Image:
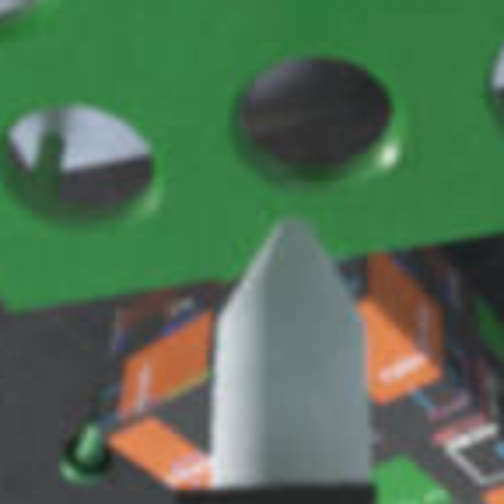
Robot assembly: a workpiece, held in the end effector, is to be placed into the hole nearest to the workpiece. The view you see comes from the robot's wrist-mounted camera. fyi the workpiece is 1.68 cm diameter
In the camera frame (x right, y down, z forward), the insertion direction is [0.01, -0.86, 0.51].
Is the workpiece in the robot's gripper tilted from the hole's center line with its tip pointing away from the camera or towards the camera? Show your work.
Tip at (293, 229)
30 mm back along its center line: (291, 444)
If it were straight, that would be at (291, 438)
The difference has a component of 5.4 px away from the camera
At about 5.02 px/mm, that's 5.4 / 5.02 = 1.1 mm
Its back end leans asin(1.1 / 30) = 2° that way, so its tip points towards the camera
So: Towards

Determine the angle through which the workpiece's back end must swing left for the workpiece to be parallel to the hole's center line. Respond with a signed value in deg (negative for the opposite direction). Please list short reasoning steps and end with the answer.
Tip at (293, 229)
30 mm back along its center line: (291, 444)
If it were straight, that would be at (291, 438)
The difference has a component of 0.2 px left
At about 9.35 px/mm, that's 0.2 / 9.35 = 0.0 mm
Its back end leans asin(0.0 / 30) = 0° that way
So: 0
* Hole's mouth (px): (317, 129)
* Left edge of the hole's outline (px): (238, 129)
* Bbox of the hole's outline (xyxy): [238, 62, 396, 187]
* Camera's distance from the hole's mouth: 14.3 cm
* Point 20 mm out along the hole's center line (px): (317, 245)
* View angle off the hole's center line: 41°
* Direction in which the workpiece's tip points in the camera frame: [0.01, -0.88, 0.47]
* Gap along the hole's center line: 17.6 mm
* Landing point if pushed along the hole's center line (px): (294, 128)
